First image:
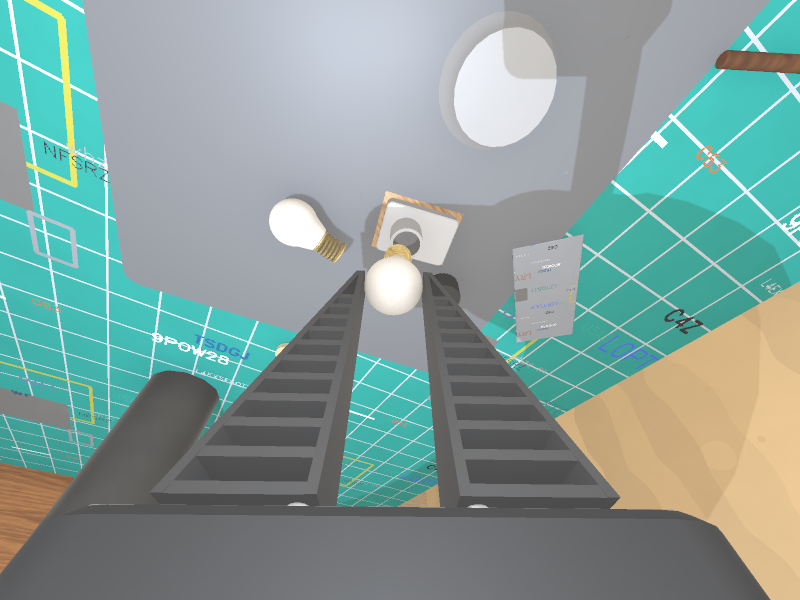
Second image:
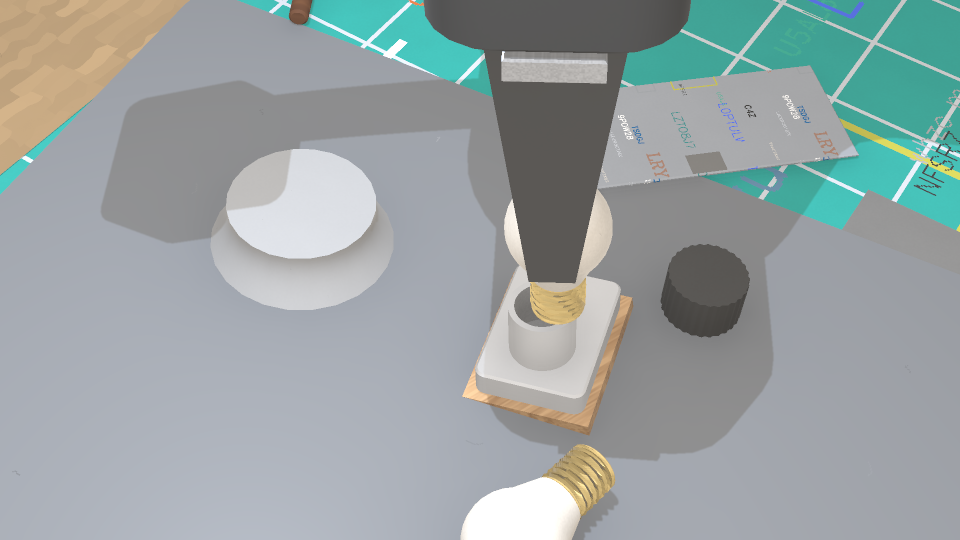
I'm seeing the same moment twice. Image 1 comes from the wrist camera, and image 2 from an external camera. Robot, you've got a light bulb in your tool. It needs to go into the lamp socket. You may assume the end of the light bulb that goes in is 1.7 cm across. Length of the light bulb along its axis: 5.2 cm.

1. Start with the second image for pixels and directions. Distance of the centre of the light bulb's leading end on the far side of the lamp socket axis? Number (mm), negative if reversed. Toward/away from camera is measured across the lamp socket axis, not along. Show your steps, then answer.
The second image: leading end at x=557, y=303, lamp socket at x=542, y=305
The first image: leading end at x=398, y=255, lamp socket at x=406, y=244
Let g be the gap along the axis, d the offset away from the second image's camera, and s the offset to the right in the second image
s ≈ 4.8 mm
In the second image it looks 0.5 mm out along the axis: 0.65 g + 0.76 d - 0.01 s = 0.5
In the first image it looks -5.5 mm across the axis (right is positive): 1.0 d - 0.07 s = -5.5
Solving: g = 6.9 mm, d = -5.2 mm
So: -5.2
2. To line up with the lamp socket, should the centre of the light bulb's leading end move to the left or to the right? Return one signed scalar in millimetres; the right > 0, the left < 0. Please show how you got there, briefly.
Leading end at x=557, y=303, lamp socket at x=542, y=305
Gap along the axis ≈ 6.9 mm
Pushed straight in, it lands at x=557, y=318
Its miss has a component of 15.5 px to the right
Scale that way ≈ 3.25 px/mm
Offset = 15.5 / 3.25 = 4.8 mm
So: -4.8
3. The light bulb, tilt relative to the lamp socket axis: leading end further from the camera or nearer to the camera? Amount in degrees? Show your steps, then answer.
If it were straight, the light bulb would be seen about 41° from end-on
It's seen about 37° from end-on
Its back end leans 41 - 37 = 4° nearer to the camera, so its leading end points further from the camera
So: further, 4°
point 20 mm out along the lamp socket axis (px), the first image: x=407, y=258
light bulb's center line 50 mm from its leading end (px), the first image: x=391, y=300
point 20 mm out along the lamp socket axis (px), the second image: x=542, y=261
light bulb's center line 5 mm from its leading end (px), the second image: x=557, y=293
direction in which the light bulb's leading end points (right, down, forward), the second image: [0.04, 0.62, 0.78]
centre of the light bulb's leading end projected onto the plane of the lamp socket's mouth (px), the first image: x=398, y=251
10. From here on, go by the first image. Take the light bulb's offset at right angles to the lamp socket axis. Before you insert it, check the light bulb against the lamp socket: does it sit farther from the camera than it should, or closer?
Farther
